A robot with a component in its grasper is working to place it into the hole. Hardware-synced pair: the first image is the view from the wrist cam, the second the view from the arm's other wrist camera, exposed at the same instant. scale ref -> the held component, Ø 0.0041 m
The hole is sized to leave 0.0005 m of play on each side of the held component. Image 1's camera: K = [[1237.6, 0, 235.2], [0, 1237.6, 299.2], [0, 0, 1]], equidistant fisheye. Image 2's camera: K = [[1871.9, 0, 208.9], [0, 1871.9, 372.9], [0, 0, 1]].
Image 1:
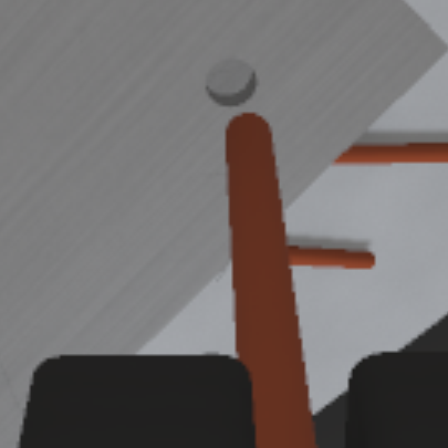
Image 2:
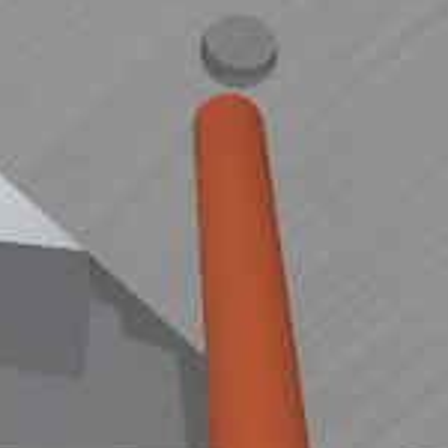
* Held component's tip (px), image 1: (248, 134)
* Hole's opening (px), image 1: (231, 82)
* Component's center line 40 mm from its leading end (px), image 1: (272, 382)
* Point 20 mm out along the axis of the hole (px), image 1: (259, 157)
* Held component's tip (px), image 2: (228, 126)
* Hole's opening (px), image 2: (239, 52)
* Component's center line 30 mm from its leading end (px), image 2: (252, 380)
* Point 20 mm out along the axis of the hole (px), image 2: (219, 178)
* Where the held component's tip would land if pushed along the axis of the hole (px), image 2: (240, 46)
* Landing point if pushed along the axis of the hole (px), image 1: (230, 86)
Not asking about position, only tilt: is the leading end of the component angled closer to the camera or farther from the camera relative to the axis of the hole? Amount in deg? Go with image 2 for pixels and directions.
Farther, 1 degree
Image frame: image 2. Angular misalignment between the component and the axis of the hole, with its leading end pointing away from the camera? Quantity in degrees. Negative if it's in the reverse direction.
+1
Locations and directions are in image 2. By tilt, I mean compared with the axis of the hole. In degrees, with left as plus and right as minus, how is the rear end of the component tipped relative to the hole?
-5°
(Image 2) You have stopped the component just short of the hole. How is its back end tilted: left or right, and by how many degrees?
Right, 5°
